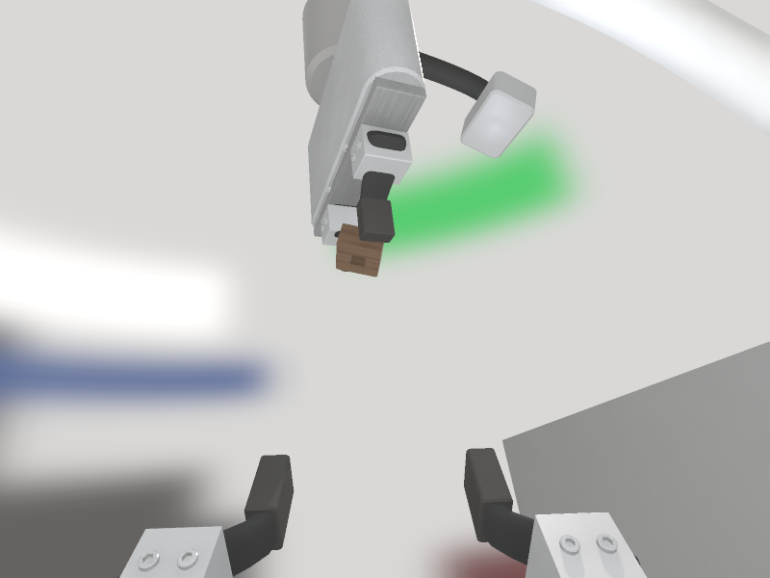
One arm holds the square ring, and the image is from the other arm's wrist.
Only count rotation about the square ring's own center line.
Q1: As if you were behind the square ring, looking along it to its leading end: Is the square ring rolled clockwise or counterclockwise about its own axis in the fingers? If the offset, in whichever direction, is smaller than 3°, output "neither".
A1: clockwise

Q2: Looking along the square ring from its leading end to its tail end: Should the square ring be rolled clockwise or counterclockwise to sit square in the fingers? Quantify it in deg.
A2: 15.3° clockwise

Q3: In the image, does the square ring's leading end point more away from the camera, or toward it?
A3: toward

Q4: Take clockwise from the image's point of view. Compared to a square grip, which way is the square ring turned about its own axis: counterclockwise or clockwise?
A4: counterclockwise

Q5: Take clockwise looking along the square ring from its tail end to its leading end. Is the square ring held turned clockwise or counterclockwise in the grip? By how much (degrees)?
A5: 15.3° clockwise
